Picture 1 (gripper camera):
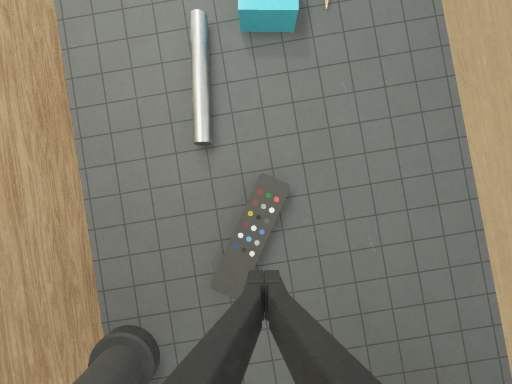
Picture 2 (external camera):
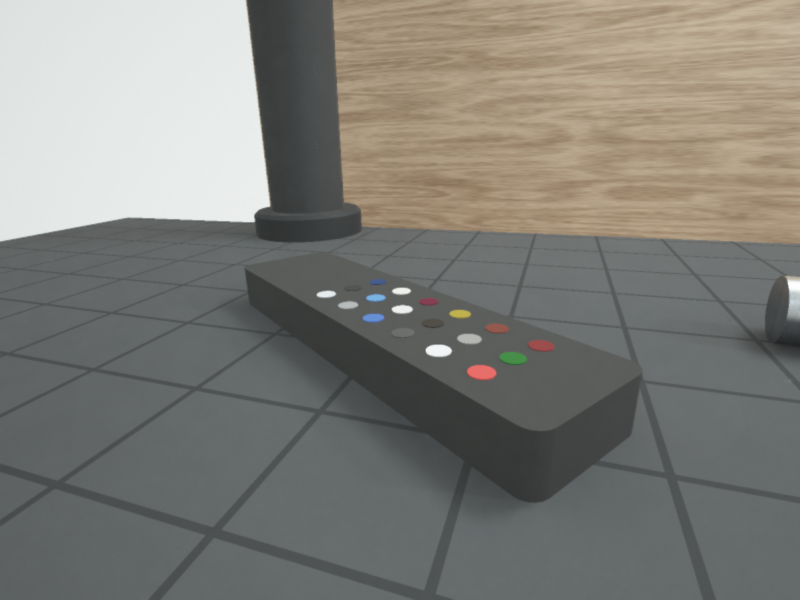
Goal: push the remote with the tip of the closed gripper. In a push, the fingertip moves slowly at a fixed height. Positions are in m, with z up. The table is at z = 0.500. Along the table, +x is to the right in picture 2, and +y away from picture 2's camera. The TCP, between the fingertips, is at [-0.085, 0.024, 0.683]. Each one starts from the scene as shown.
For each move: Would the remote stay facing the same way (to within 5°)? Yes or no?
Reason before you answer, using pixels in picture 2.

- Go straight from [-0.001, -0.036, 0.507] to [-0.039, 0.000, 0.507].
Center of mass: [382, 323]
Path: [731, 452] to [515, 376]
The line of the push goes through the center of mass.
That leaves almost no lever to turn it.
Answer: Yes

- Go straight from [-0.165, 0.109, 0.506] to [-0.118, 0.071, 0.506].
Center of mass: [382, 323]
Path: [223, 280] to [298, 302]
Looking along the push, its line passes 0.002 m left of the center of mass.
That leaves almost no lever to turn it.
Answer: Yes

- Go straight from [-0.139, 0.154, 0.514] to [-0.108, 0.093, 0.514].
Center of mass: [382, 323]
Path: [291, 246] to [327, 272]
The line of the push goes through the center of mass.
That leaves almost no lever to turn it.
Answer: Yes
